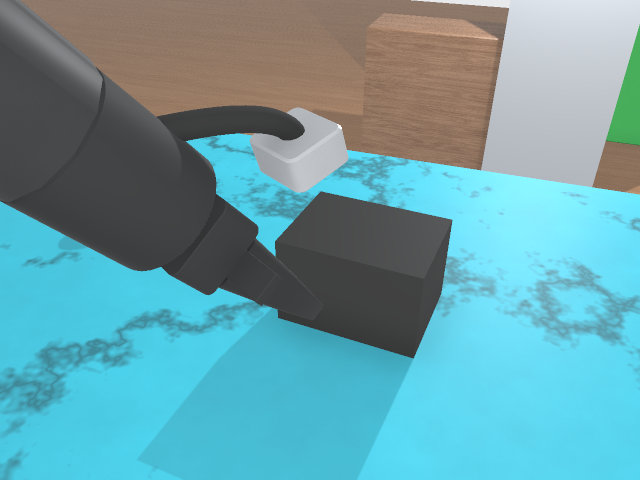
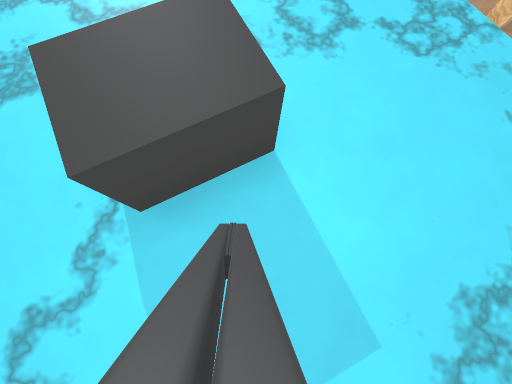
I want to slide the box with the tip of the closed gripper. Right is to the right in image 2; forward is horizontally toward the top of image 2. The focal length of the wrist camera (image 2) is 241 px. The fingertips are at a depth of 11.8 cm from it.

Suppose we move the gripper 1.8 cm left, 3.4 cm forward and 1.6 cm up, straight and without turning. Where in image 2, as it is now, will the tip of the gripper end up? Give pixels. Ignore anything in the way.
(195, 155)

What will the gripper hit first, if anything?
Nothing

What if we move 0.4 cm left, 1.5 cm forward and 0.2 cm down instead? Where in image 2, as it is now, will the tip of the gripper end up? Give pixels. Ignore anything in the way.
(226, 204)
